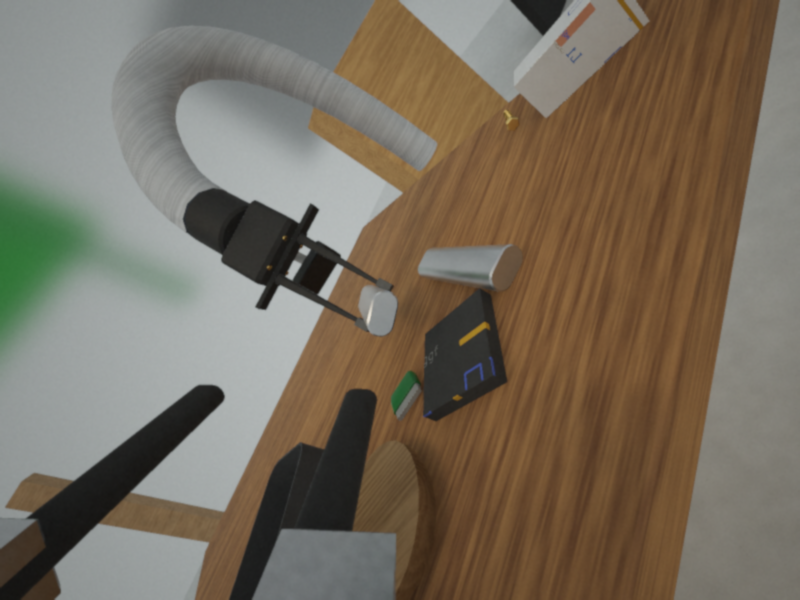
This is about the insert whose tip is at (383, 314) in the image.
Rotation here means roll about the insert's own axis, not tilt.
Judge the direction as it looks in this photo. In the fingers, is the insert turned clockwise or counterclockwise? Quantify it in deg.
15° counterclockwise
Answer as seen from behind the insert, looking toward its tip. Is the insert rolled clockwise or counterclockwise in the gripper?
clockwise
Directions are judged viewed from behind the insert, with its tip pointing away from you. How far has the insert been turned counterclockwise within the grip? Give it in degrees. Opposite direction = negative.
-15
